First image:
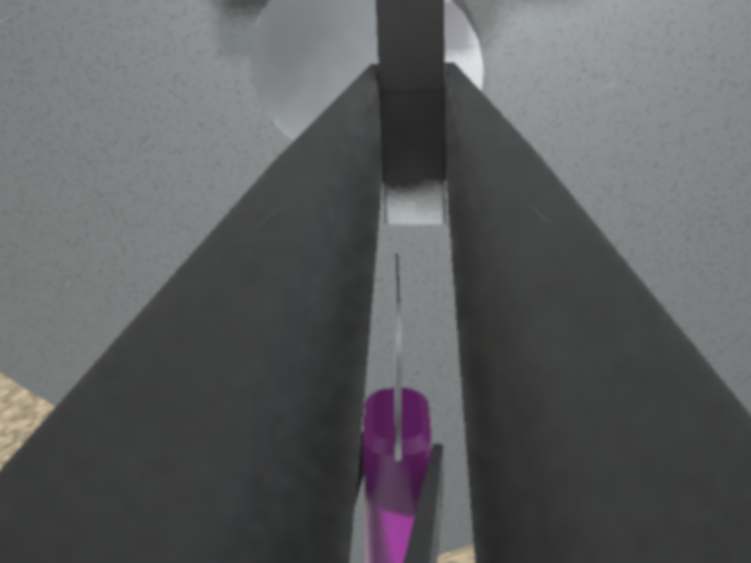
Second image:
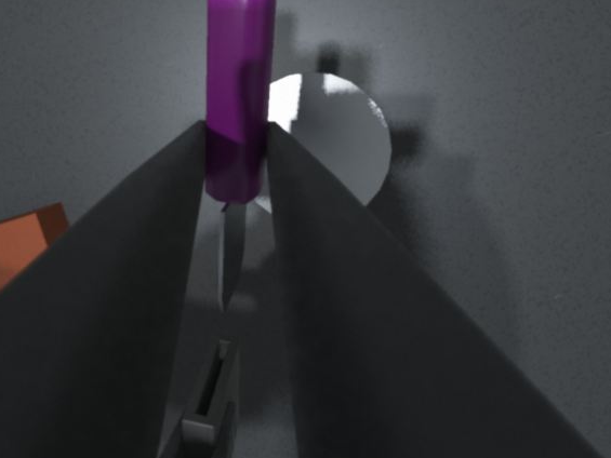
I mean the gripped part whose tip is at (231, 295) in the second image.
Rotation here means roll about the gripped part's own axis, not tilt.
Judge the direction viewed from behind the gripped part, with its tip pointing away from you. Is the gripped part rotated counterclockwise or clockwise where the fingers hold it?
Clockwise

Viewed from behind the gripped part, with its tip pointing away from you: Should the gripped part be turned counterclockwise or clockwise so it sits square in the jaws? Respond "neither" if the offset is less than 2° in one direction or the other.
Counterclockwise

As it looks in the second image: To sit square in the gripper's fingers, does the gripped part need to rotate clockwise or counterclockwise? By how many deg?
Counterclockwise, 14°

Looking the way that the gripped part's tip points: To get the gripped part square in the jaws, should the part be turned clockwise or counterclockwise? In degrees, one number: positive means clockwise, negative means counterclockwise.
-14
